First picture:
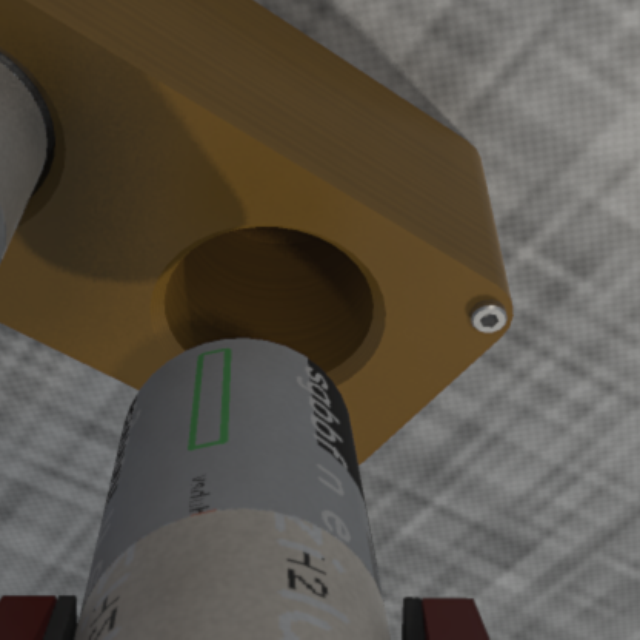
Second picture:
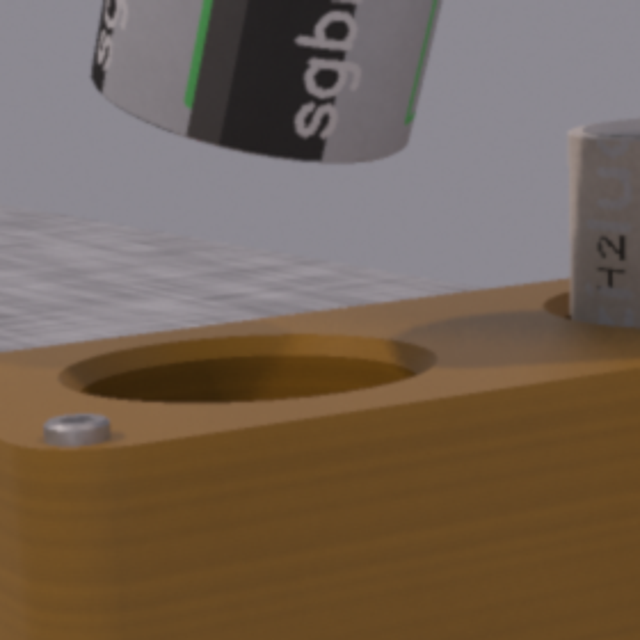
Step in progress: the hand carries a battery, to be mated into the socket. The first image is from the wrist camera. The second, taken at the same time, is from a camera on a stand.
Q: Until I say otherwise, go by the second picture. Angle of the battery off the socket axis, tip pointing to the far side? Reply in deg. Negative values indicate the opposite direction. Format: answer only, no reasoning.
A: 13
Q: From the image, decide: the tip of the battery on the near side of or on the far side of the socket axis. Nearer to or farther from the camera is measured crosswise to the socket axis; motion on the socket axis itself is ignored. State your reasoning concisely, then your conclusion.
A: The second picture: tip at [250, 106], socket at [247, 366]
The first picture: tip at [238, 443], socket at [268, 318]
Let g be the gap along the axis, d the offset away from the second picture's camera, and s the offset to the right in the second picture
s ≈ 1.6 mm
In the second picture it looks 26.2 mm out along the axis: 0.98 g + 0.17 d = 26.2
In the first picture it looks -2.8 mm across the axis (right is positive): -0.85 d - 0.53 s = -2.8
Solving: g = 26.3 mm, d = 2.3 mm
Answer: far side
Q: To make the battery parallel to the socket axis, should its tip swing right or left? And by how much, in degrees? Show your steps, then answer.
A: Tip at [250, 106]
10 mm back along its center line: [270, 10]
If it were straight, that would be at [245, 5]
The difference has a component of 24.3 px right
At about 10.0 px/mm, that's 24.3 / 10.0 = 2.4 mm
Its rear end leans asin(2.4 / 10) = 14° that way, so its tip points left
Answer: right, 14°
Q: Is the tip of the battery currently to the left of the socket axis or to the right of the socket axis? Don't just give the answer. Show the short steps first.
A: Tip at [250, 106], socket at [247, 366]
Gap along the axis ≈ 26.2 mm
Pushed straight in, it lands at [262, 361]
Its miss has a component of 15.5 px right
Scale that way ≈ 9.63 px/mm
Offset = 15.5 / 9.63 = 1.6 mm
Answer: right
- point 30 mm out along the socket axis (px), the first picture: [255, 467]
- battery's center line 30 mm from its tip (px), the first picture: [235, 587]
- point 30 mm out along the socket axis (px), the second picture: [232, 70]
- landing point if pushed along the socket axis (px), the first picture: [252, 316]
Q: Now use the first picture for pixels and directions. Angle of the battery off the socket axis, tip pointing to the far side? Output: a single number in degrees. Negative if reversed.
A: 19
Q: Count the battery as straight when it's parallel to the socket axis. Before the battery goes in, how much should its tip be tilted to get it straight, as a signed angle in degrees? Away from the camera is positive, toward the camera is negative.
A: -19°
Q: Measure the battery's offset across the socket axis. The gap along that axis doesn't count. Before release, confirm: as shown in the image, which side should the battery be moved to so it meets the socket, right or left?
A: Right
